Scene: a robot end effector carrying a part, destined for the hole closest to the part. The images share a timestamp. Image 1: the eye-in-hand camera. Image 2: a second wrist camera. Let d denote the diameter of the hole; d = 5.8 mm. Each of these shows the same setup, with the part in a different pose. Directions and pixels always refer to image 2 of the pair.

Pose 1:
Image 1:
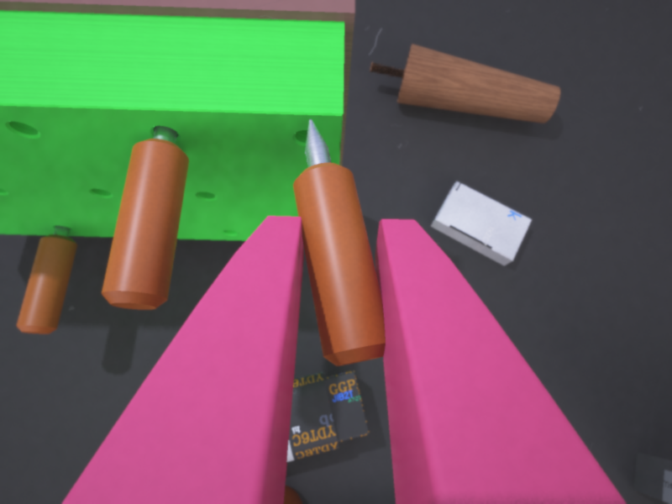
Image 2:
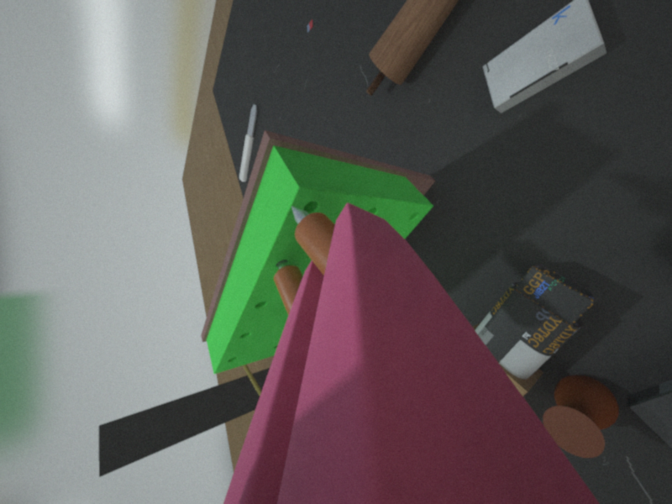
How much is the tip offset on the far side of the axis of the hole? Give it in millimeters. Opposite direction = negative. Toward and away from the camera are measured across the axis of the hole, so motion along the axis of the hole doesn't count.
-8.3
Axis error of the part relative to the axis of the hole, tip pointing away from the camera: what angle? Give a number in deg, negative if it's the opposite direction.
9
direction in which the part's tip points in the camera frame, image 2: [-0.53, -0.58, 0.62]

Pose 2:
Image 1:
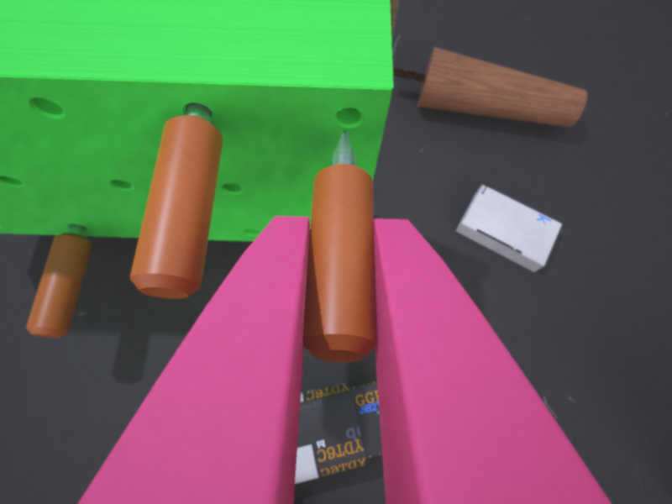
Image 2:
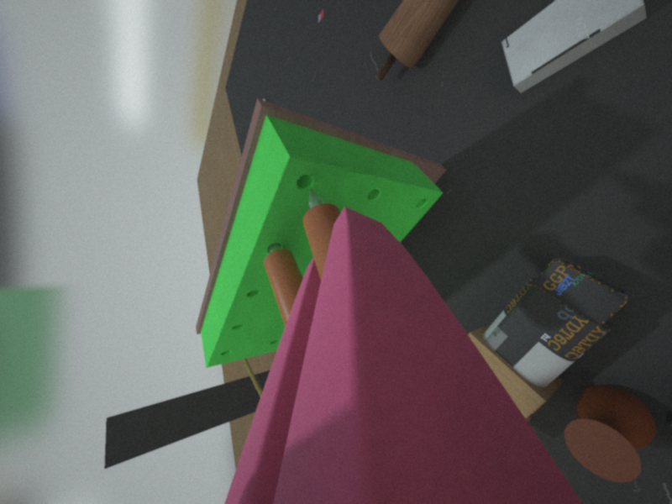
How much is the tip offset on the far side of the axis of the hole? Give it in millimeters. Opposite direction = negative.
2.1
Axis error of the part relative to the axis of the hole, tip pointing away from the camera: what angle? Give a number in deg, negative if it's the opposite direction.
5
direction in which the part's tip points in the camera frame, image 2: [-0.29, -0.75, 0.60]

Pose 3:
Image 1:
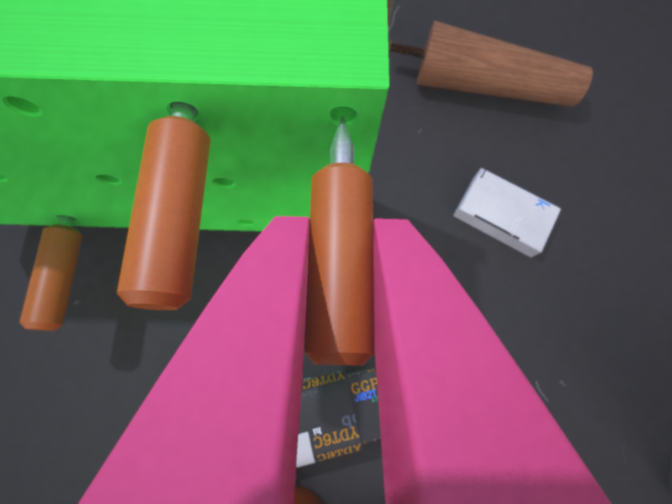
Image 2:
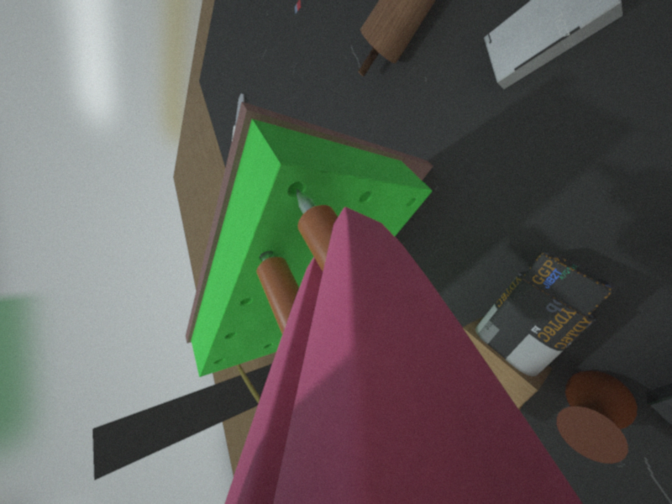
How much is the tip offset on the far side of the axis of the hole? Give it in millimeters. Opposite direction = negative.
0.0
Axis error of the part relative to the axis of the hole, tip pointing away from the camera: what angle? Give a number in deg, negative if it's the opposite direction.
0
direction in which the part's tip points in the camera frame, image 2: [-0.47, -0.74, 0.48]

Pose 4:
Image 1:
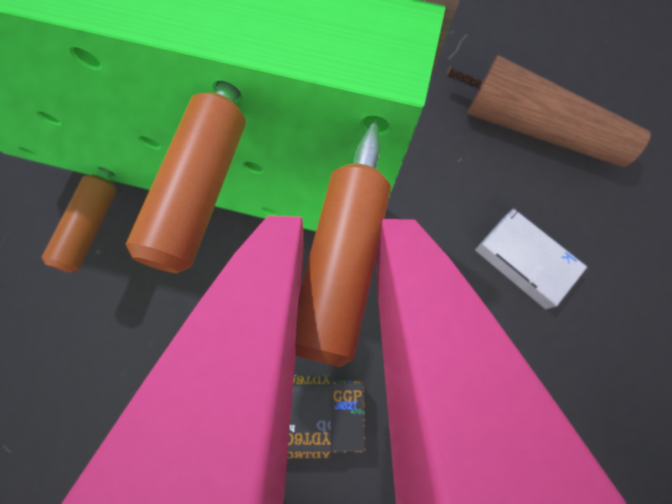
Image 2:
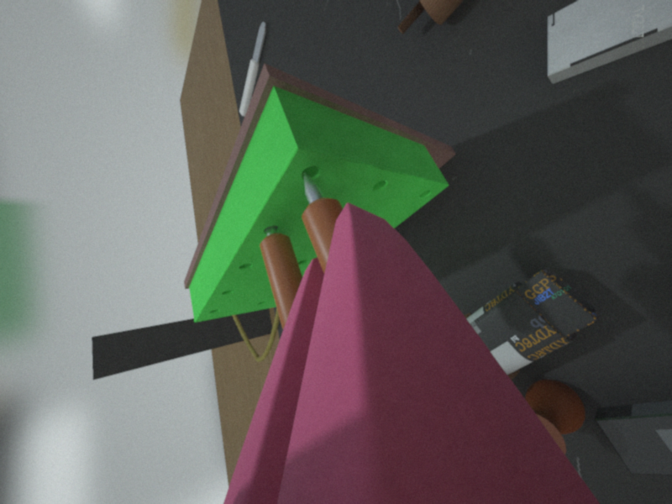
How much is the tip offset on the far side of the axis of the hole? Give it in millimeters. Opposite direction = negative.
-1.6
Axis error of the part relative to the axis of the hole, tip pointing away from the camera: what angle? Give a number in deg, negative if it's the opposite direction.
-1
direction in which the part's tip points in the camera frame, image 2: [-0.37, -0.86, 0.34]

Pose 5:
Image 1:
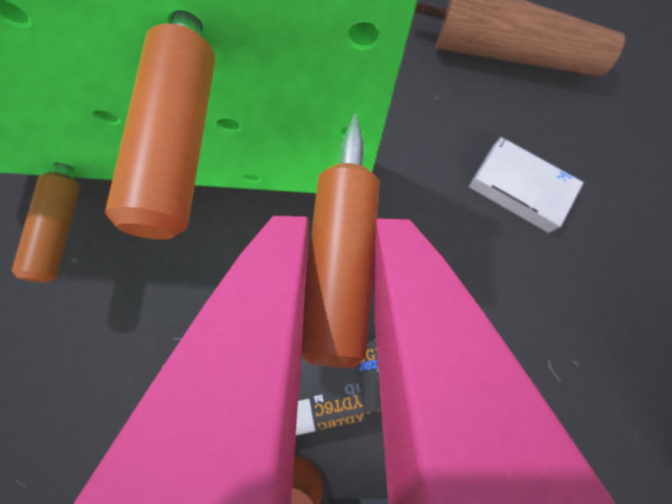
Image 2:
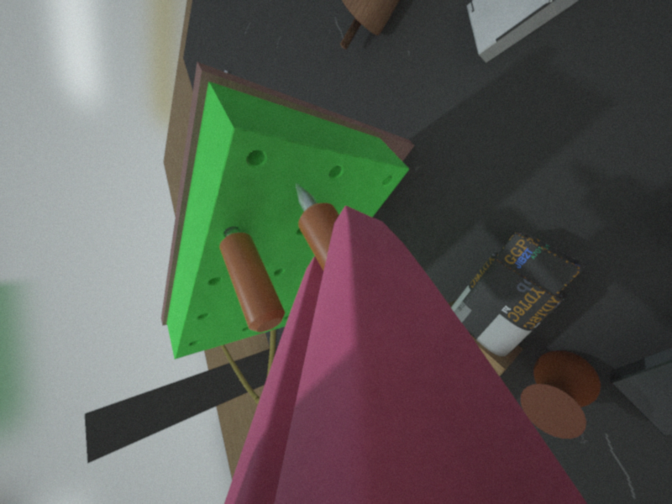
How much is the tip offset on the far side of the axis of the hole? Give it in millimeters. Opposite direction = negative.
7.7
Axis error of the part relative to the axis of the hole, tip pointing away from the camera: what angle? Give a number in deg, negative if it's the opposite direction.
-3
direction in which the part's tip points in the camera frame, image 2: [-0.47, -0.79, 0.40]

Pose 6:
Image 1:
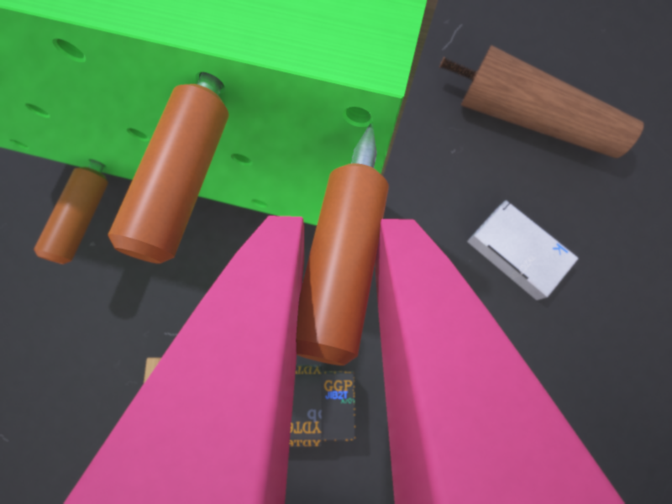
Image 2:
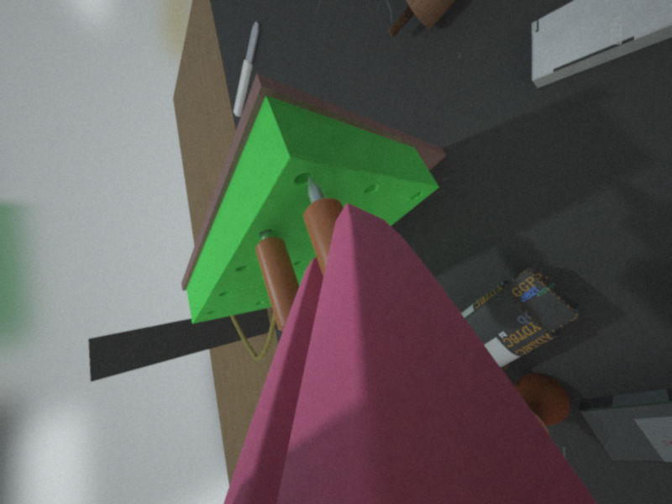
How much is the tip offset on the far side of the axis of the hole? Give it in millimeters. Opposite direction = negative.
-2.4
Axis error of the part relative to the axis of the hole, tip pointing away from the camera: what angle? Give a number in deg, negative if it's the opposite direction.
4
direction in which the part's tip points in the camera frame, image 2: [-0.32, -0.86, 0.41]
